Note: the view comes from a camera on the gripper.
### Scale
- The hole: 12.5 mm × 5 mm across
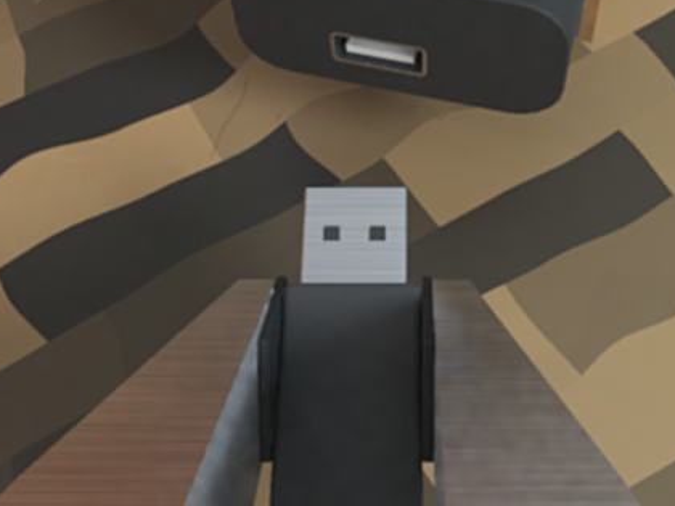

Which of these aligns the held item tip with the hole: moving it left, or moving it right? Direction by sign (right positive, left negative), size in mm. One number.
-3.1
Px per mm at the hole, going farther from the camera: 4.5
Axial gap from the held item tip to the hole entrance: 23.1 mm
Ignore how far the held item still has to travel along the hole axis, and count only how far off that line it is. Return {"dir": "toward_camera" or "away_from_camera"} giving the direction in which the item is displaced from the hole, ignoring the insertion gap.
{"dir": "toward_camera"}
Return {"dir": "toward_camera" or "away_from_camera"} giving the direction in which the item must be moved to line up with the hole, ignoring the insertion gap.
{"dir": "away_from_camera"}
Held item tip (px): (356, 192)
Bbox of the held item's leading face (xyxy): [305, 185, 406, 199]
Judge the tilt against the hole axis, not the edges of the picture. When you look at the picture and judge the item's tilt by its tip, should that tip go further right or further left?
The tip should go further right.
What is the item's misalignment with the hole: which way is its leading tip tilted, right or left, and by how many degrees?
Left, 16.0 degrees
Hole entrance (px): (378, 54)
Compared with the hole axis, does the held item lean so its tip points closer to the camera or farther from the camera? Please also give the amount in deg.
Closer, 8.8°
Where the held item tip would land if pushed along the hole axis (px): (404, 49)
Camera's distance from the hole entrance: 13.8 cm
